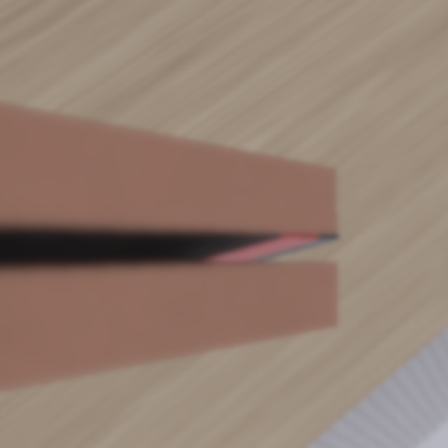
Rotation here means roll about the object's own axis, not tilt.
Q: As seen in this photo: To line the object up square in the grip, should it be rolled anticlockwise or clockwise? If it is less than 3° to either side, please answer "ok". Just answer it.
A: Clockwise
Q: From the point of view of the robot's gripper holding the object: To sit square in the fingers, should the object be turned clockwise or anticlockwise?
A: Clockwise
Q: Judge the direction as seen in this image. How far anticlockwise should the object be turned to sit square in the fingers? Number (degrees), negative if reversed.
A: -15
